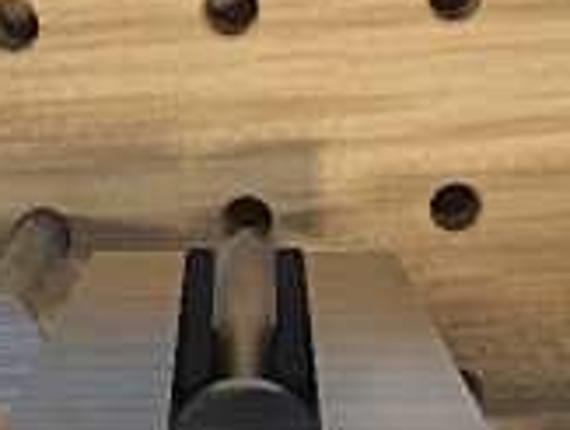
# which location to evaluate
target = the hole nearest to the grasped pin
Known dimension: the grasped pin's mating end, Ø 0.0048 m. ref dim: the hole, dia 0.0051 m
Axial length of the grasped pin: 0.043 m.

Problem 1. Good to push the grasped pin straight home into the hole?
Not yet. Swing the grasped pin's back end 2° left, pivoting on its leading end. Shift the grasped pin 1 mm farther from the camera. Then push it straight in.
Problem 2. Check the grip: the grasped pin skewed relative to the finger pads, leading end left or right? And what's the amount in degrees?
0°
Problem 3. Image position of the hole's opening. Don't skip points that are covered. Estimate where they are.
(247, 221)
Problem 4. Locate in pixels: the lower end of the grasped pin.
(244, 231)
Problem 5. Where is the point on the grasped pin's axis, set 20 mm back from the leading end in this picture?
(244, 315)
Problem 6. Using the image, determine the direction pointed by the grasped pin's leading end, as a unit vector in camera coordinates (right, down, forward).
[0.00, -0.46, 0.89]
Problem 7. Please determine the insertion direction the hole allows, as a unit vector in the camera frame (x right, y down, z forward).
[0.03, -0.46, 0.89]
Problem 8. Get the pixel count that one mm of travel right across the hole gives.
9.7
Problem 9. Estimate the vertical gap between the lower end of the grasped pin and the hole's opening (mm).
5
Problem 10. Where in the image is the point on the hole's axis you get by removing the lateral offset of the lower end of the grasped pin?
(246, 237)
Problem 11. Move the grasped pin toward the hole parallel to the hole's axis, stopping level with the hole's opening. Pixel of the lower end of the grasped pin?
(246, 216)
